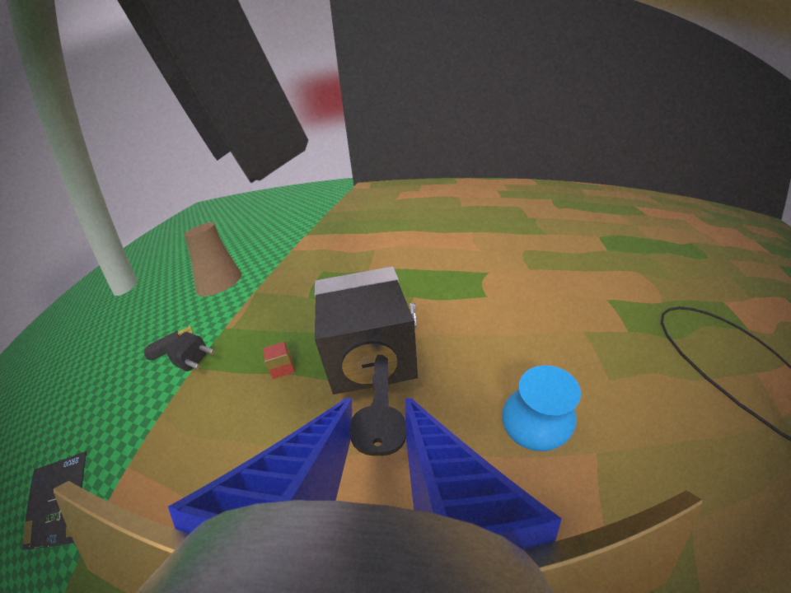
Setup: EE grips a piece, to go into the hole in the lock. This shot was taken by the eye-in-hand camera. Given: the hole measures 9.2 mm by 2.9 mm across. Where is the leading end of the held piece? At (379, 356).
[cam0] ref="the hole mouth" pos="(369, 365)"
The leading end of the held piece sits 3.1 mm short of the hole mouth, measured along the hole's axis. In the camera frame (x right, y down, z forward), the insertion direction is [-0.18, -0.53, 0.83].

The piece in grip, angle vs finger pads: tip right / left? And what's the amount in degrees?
0°
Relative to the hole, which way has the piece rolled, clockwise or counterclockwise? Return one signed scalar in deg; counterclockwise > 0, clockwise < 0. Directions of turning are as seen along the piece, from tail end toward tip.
-5
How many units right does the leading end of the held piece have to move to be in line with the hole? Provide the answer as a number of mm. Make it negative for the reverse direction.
-6.2
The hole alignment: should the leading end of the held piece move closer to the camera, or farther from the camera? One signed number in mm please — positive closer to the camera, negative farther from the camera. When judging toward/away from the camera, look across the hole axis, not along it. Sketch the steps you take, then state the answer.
Tip at (379, 356), hole at (369, 365)
Gap along the axis ≈ 3.1 mm
Pushed straight in, it lands at (378, 352)
Its miss has a component of 10.5 px closer to the camera
Scale that way ≈ 1.32 px/mm
Offset = 10.5 / 1.32 = 8.0 mm
So: -8.0
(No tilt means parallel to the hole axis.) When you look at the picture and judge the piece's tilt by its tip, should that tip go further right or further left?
The tip should go further left.
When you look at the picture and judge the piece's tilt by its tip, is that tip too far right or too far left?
The tip is too far right.
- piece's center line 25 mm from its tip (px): (378, 393)
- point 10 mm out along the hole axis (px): (372, 377)
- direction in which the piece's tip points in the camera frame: [-0.01, -0.56, 0.83]
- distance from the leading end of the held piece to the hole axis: 10.1 mm
